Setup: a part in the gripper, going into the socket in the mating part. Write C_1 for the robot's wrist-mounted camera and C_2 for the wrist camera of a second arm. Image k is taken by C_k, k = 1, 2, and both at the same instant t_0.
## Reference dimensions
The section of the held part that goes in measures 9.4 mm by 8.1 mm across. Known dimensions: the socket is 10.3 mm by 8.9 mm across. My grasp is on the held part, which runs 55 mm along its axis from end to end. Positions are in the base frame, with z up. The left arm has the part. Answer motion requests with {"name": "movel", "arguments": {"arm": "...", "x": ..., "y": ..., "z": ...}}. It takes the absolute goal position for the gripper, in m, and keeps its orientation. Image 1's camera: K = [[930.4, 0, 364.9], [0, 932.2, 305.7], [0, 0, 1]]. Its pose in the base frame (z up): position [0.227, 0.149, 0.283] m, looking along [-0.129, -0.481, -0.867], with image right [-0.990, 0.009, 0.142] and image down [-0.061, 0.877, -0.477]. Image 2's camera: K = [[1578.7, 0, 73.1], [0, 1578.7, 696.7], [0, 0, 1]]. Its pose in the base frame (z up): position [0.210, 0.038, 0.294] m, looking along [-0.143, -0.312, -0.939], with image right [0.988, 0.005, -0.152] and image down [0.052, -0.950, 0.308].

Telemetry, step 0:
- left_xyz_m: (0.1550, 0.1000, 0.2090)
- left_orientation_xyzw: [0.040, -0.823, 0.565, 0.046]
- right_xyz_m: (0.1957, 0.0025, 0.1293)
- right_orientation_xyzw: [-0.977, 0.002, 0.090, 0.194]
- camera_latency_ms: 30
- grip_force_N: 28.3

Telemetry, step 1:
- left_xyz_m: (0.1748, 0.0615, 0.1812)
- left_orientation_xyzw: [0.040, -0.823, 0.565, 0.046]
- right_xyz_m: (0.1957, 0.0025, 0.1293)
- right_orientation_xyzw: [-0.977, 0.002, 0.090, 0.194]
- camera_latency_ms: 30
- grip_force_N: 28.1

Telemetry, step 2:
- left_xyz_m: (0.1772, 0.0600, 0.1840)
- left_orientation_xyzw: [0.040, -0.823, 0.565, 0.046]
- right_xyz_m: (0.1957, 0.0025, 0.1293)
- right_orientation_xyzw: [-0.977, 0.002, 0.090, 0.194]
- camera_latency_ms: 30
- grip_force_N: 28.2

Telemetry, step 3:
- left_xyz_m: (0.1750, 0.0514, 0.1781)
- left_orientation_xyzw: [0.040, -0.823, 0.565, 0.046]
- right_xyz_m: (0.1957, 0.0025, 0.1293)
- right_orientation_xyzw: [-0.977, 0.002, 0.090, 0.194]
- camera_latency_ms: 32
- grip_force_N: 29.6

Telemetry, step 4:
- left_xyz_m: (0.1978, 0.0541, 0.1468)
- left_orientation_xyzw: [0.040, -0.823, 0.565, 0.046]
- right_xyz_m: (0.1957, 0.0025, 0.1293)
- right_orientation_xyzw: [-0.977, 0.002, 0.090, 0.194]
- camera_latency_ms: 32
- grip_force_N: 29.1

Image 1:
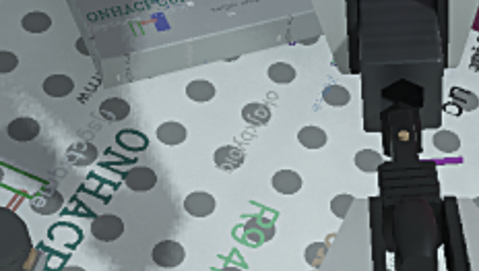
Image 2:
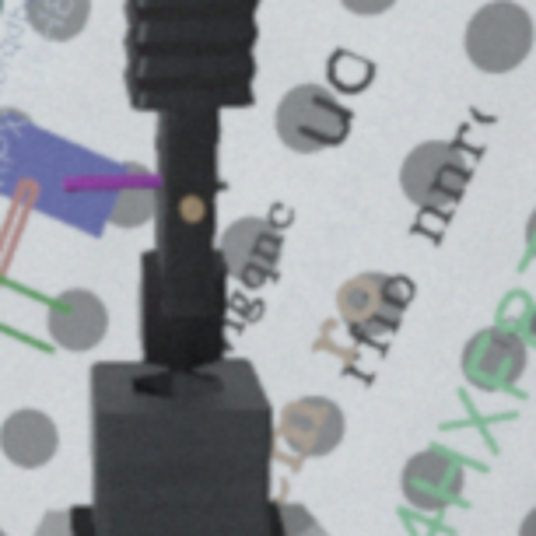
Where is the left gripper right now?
(0.1978, 0.0541, 0.1468)

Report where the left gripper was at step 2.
(0.1772, 0.0600, 0.1840)

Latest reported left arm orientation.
[0.040, -0.823, 0.565, 0.046]

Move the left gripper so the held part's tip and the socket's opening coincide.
{"name": "movel", "arguments": {"arm": "left", "x": 0.1978, "y": 0.0513, "z": 0.1504}}
